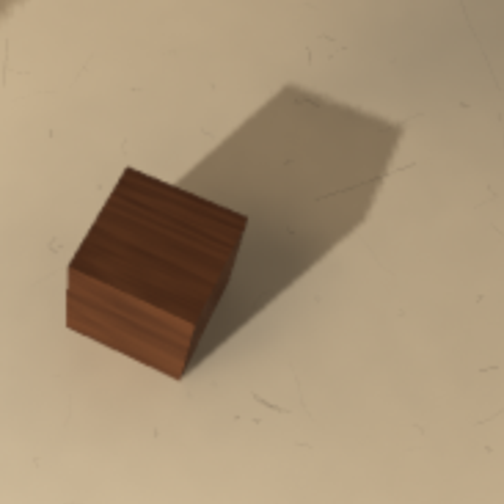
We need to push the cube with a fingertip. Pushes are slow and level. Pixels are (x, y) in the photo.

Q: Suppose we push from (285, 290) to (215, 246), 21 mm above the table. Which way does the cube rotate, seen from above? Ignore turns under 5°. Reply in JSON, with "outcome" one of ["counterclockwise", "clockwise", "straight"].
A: {"outcome": "counterclockwise"}
